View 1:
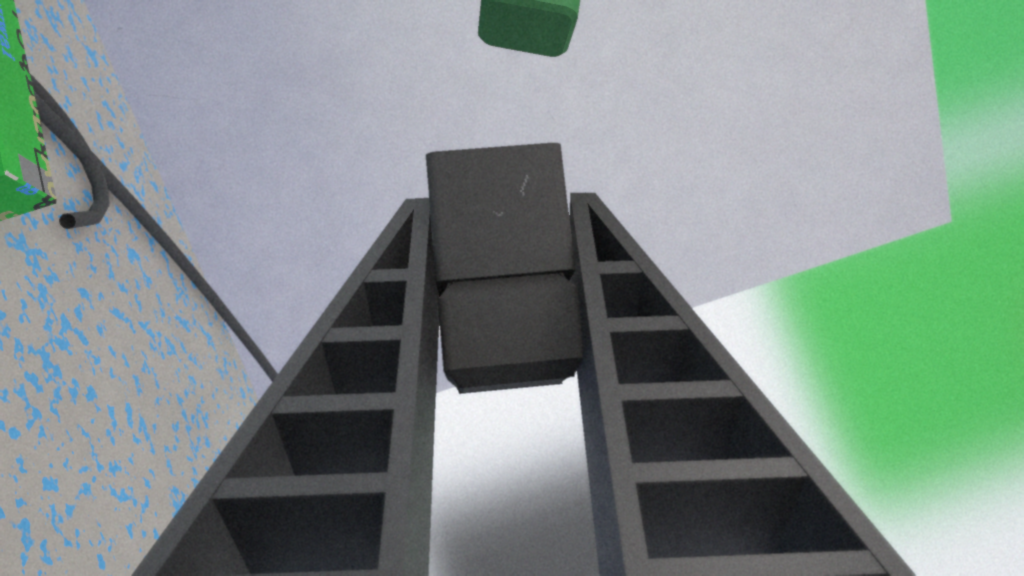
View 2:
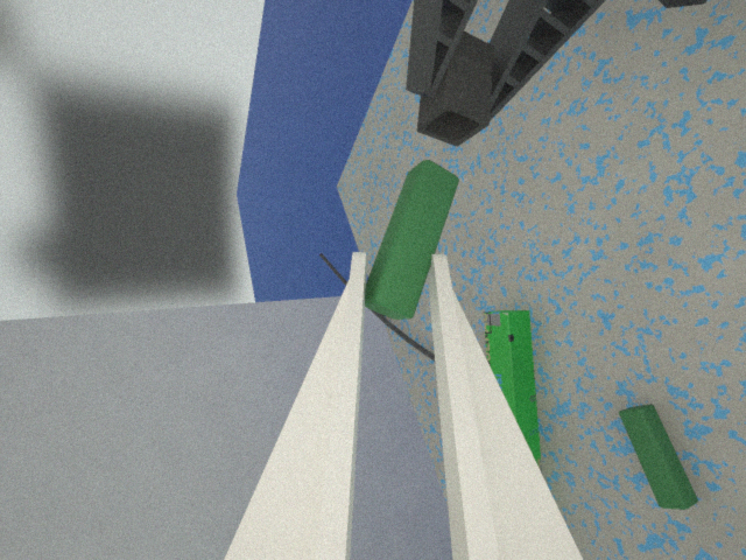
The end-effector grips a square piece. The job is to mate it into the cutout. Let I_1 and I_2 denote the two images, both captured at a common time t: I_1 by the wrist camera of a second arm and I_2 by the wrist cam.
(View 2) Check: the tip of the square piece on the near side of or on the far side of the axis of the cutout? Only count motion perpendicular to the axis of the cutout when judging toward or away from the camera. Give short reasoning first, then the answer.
View 2: tip at (433, 175), cutout at (451, 127)
View 1: tip at (525, 30), cutout at (492, 169)
Let g be the gap along the axis, d the offset away from view 2's camera, and s the offset to the right in view 2
s ≈ -3.6 mm
In view 2 it looks 11.1 mm out along the axis: 0.85 g + 0.53 d + 0.01 s = 11.1
In view 1 it looks 15.1 mm out along the axis: 0.95 g - 0.26 d + 0.19 s = 15.1
Solving: g = 15.5 mm, d = -3.9 mm
Answer: Near side

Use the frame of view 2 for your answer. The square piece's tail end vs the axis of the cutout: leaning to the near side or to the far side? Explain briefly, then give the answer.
If it were straight, the square piece would be seen about 65° from end-on
It's seen about 59° from end-on
Its tail end leans 65 - 59 = 6° to the near side, so its tip points to the far side
Answer: Near side

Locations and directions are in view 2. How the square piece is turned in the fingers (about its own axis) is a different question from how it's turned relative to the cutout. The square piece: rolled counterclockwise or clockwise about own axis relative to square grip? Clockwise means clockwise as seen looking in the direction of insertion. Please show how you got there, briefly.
Across its tip, its midline runs from (417, 165) to (449, 184)
Square in the fingers, that would run from (415, 169) to (452, 180)
So it's rolled about 24° clockwise
Answer: Clockwise

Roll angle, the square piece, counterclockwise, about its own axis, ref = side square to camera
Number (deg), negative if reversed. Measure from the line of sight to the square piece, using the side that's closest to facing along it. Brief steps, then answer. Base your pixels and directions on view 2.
Across its tip, its midline runs from (417, 165) to (449, 184)
Square to the camera, that would run from (415, 169) to (451, 181)
So it's rolled about 21° clockwise
Answer: -21

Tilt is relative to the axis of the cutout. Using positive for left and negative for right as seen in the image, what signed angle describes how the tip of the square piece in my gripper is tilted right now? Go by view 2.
-13°

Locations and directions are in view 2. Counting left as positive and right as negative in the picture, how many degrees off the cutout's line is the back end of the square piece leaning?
13°

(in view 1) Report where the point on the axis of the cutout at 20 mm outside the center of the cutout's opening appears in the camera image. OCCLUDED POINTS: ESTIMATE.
(476, 4)

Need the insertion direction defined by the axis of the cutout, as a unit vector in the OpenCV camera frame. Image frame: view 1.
[0.10, 0.98, -0.18]

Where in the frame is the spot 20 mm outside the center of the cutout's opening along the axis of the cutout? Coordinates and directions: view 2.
(445, 199)

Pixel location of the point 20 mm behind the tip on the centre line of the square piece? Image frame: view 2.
(408, 246)

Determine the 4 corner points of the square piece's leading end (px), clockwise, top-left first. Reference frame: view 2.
(408, 172), (427, 158), (459, 177), (439, 190)

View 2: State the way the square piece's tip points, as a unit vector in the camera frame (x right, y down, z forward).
[0.34, -0.91, 0.24]

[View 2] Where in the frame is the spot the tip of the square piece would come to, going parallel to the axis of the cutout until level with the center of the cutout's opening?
(438, 118)

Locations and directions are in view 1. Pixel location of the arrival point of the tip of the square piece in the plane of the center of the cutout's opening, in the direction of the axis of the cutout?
(539, 161)

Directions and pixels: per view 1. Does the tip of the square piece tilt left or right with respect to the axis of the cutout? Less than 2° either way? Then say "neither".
Left

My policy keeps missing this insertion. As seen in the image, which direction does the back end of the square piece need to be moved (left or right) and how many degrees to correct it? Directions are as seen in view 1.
Left, 14 degrees
